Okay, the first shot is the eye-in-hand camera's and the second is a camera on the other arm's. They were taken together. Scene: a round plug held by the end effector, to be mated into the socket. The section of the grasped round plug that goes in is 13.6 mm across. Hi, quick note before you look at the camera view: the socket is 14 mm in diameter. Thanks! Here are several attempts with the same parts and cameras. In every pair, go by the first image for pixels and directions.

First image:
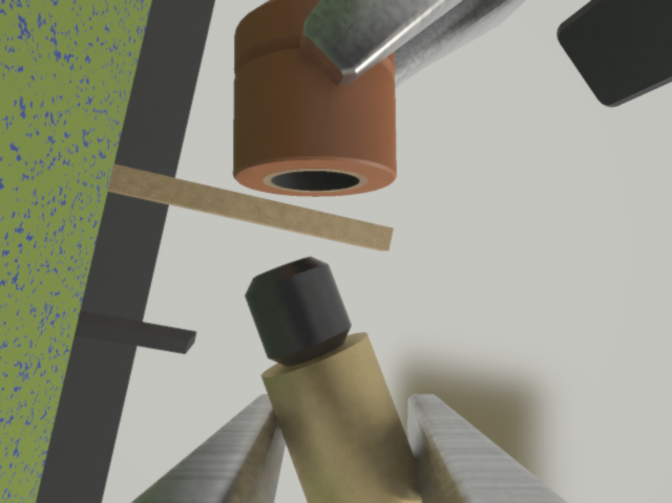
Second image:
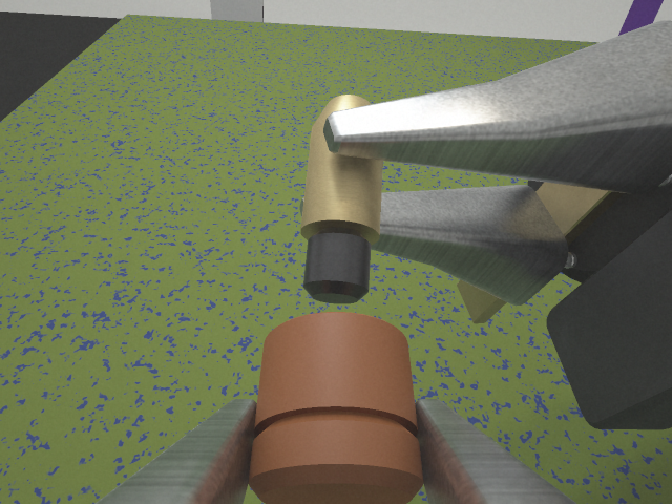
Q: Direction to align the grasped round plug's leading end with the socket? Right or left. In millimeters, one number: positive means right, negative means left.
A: 5.1
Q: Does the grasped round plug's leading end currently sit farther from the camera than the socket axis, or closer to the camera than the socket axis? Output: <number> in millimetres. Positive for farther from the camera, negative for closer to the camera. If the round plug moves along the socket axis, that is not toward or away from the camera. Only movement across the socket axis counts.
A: -0.7
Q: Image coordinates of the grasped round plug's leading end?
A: [282, 267]
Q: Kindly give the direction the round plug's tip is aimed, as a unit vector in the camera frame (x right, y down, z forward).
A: [-0.36, -0.93, 0.06]

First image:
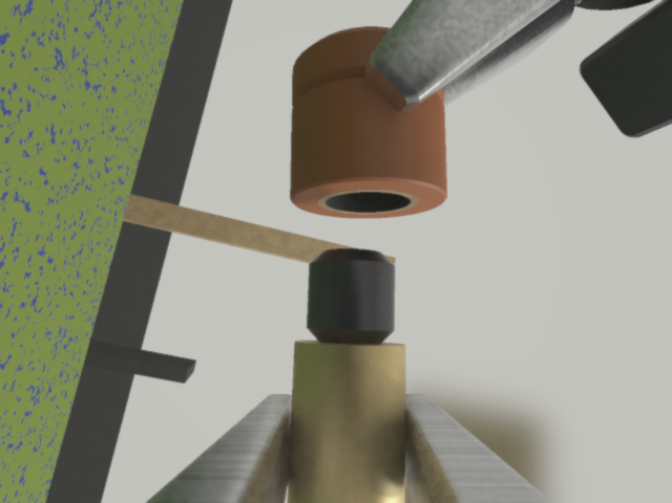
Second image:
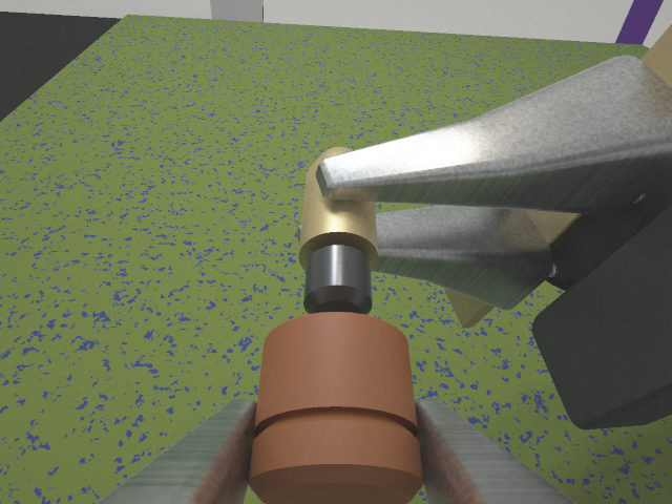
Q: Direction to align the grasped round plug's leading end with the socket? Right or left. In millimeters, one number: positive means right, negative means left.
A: 2.5
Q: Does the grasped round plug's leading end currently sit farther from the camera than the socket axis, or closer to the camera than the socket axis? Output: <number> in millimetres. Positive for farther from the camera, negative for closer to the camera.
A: -1.2
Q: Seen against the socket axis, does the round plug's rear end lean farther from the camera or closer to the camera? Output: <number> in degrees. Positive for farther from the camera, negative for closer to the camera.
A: -1
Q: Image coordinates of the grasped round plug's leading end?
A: [352, 253]
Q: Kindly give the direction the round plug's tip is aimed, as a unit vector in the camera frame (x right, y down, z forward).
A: [0.03, -0.99, 0.16]

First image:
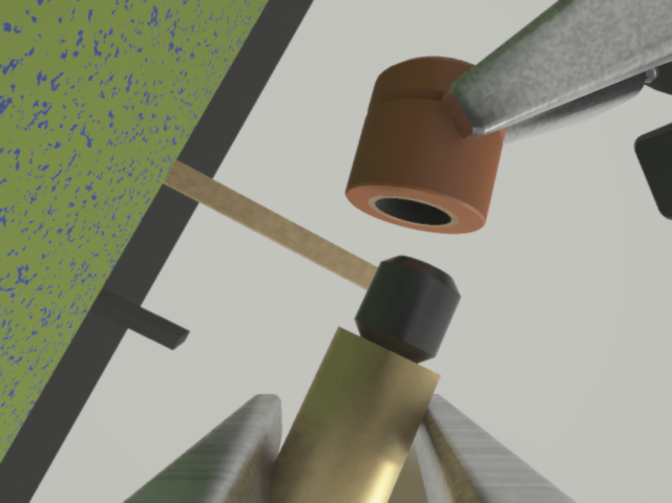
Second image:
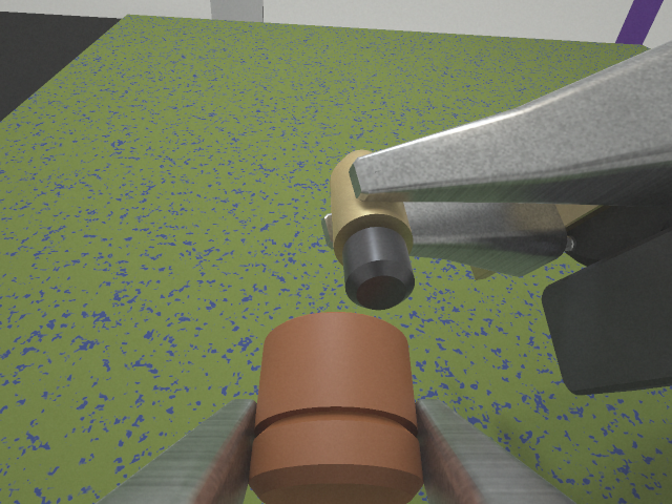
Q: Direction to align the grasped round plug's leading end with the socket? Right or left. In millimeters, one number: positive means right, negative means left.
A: -4.2
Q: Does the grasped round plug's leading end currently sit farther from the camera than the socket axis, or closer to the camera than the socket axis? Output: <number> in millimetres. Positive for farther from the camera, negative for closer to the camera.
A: -7.6
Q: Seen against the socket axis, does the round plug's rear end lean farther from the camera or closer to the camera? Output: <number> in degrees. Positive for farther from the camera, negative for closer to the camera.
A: -1
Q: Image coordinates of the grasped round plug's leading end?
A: [424, 268]
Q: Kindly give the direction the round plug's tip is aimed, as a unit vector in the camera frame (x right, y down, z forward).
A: [0.43, -0.89, 0.14]
